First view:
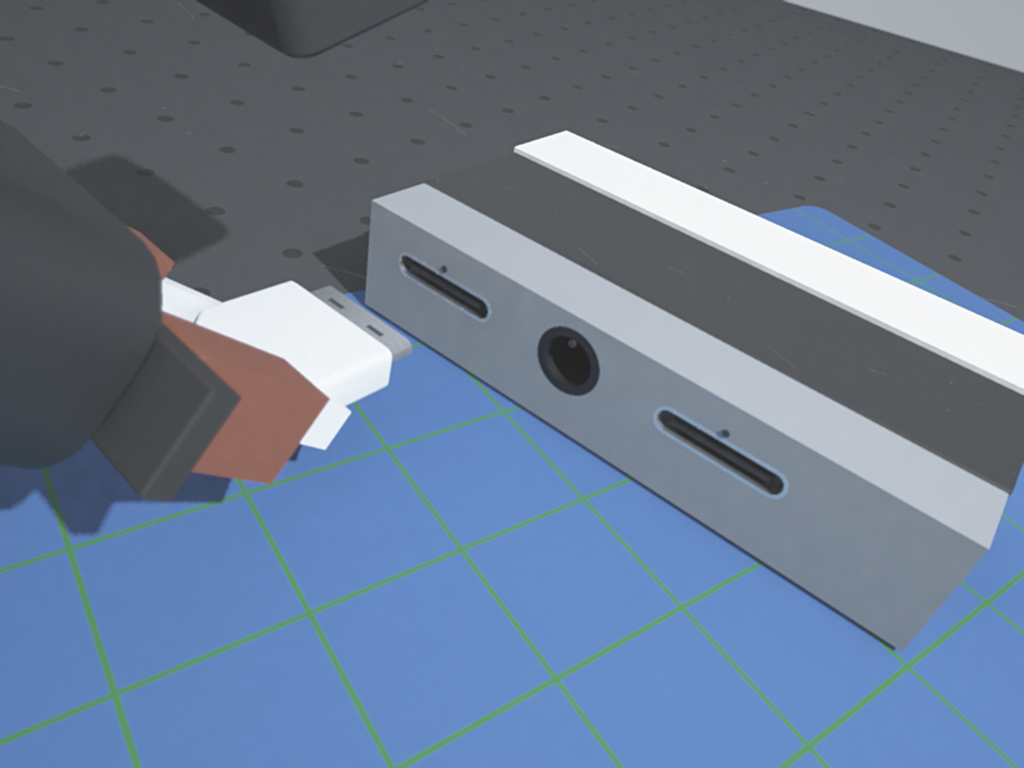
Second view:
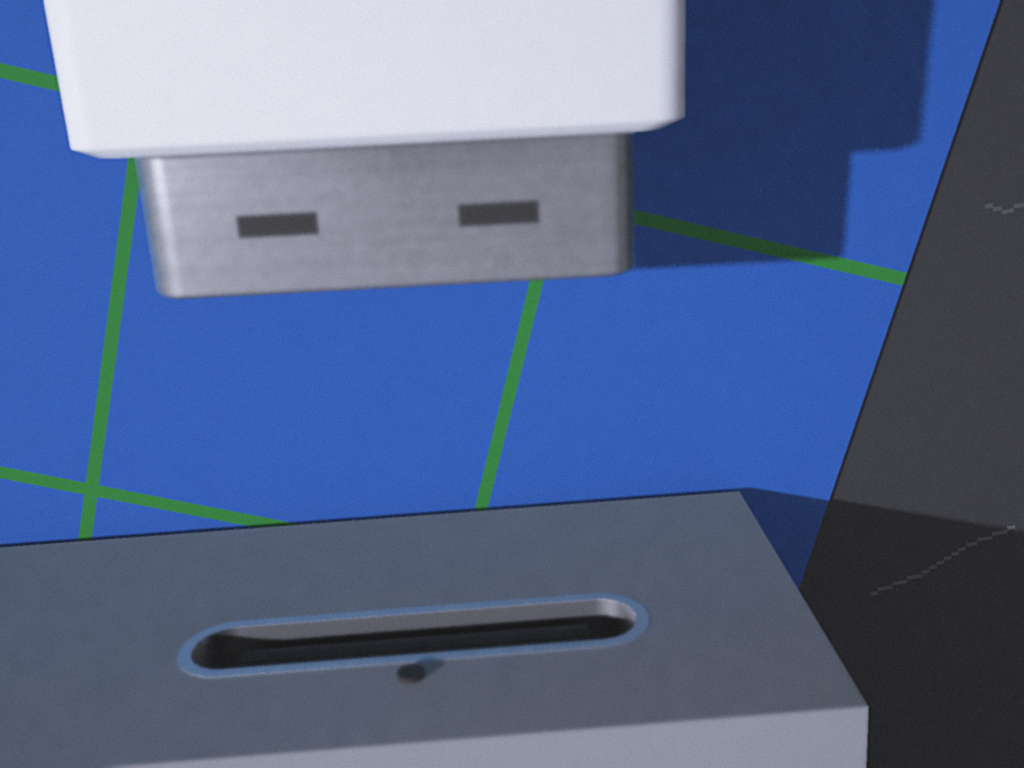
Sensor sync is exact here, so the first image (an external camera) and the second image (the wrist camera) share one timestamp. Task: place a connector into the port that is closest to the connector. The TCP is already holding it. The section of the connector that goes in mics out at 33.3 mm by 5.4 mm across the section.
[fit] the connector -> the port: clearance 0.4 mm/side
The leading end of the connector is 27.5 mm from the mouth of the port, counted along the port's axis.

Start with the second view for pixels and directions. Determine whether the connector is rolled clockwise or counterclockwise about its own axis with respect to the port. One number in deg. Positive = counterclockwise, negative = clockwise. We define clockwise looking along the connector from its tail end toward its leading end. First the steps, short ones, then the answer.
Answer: Across its leading end, its midline runs from (163, 290) to (630, 266)
Matched to the port, that would run from (162, 291) to (629, 265)
So it's rolled about 1° clockwise
Answer: -1
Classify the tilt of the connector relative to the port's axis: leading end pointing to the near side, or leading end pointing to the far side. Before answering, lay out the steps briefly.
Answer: Leading end at (397, 278)
10 mm back along its center line: (384, 133)
If it were straight, that would be at (383, 132)
The difference has a component of 0.6 px to the near side
At about 1.17 px/mm, that's 0.6 / 1.17 = 0.5 mm
Its tail end leans asin(0.5 / 10) = 3° that way, so its leading end points to the far side
Answer: Far side
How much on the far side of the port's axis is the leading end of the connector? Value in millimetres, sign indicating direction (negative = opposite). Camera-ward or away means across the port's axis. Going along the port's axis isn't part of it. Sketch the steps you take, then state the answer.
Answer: The second view: leading end at (397, 278), port at (414, 633)
The first view: leading end at (367, 320), port at (442, 286)
Let g be the gap along the axis, d the offset away from the second view's camera, and s the offset to the right in the second view
s ≈ 1.3 mm
In the second view it looks 24.2 mm out along the axis: 0.87 g + 0.5 d = 24.2
In the first view it looks -0.2 mm across the axis (down is positive): 0.77 d - 0.63 s = -0.2
Solving: g = 27.4 mm, d = 0.8 mm
Answer: 0.8
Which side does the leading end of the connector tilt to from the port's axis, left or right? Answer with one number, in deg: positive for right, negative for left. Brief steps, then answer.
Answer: Leading end at (397, 278)
10 mm back along its center line: (384, 133)
If it were straight, that would be at (383, 132)
The difference has a component of 1.7 px right
At about 14.99 px/mm, that's 1.7 / 14.99 = 0.1 mm
Its tail end leans asin(0.1 / 10) = 1° that way, so its leading end points left
Answer: -1
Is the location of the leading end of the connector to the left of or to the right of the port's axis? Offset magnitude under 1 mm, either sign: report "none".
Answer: Right
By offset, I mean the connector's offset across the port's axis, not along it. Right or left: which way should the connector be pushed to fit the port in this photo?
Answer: It should be pushed to the left.
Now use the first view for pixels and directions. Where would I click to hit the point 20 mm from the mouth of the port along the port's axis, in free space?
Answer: (392, 309)
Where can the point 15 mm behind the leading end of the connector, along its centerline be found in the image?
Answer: (322, 338)
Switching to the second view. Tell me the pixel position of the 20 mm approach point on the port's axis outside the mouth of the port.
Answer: (389, 385)
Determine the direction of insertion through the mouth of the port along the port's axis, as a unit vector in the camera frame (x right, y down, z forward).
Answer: [0.06, 0.95, 0.30]
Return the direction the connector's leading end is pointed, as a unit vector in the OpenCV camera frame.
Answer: [0.05, 0.94, 0.34]
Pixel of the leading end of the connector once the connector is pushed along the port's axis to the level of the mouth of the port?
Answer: (431, 626)
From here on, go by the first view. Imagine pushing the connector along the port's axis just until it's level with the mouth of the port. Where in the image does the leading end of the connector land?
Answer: (439, 287)
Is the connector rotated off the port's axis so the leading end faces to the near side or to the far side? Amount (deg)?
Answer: 1° to the far side
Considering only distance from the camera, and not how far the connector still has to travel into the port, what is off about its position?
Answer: It is too far from the camera
